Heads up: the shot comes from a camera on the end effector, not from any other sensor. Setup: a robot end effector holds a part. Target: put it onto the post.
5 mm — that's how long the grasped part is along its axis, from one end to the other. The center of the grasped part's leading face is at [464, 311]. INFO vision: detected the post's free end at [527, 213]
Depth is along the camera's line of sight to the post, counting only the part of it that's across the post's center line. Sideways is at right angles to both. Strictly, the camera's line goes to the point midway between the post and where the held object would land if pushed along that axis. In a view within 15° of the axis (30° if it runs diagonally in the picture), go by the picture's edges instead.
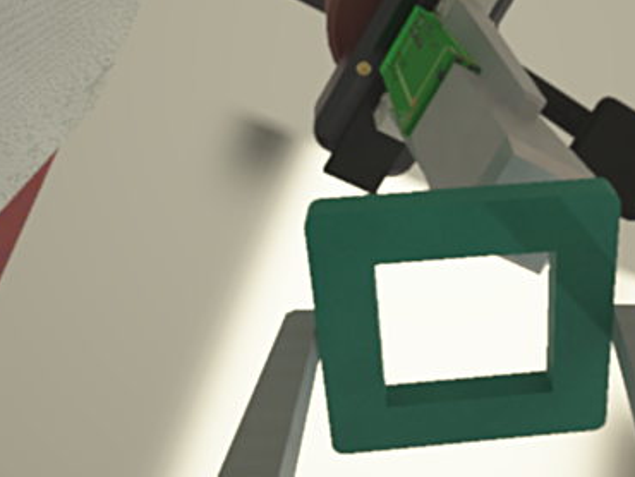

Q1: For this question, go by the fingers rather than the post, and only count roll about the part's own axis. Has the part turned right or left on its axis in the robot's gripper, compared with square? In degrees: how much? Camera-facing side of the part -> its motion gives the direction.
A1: 0.4° left
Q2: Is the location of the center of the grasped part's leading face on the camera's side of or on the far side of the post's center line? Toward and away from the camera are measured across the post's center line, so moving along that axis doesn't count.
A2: far side
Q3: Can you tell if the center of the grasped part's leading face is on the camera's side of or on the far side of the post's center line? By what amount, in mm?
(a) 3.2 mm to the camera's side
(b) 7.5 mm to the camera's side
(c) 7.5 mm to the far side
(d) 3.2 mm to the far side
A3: d
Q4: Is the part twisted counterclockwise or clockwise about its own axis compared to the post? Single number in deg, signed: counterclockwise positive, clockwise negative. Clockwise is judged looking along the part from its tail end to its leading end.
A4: 33.5
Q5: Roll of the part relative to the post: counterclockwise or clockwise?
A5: counterclockwise
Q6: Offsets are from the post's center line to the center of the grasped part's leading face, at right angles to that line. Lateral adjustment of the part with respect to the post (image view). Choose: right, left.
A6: Right
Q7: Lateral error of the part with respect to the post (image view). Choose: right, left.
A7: Left
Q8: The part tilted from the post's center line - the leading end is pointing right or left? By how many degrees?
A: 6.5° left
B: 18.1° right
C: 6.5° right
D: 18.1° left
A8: C
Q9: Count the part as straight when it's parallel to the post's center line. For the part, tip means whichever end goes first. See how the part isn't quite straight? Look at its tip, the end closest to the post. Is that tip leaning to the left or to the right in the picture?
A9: Right
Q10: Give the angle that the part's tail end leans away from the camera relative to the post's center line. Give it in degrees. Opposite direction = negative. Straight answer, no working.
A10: 0.3
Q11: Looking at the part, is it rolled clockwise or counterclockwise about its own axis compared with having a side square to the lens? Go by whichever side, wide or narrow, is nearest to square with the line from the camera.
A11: clockwise
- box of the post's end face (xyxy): [462, 153, 591, 269]
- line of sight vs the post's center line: 33.9°
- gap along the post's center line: 12.2 mm
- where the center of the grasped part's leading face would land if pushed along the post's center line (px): [449, 268]
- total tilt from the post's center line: 6.5°
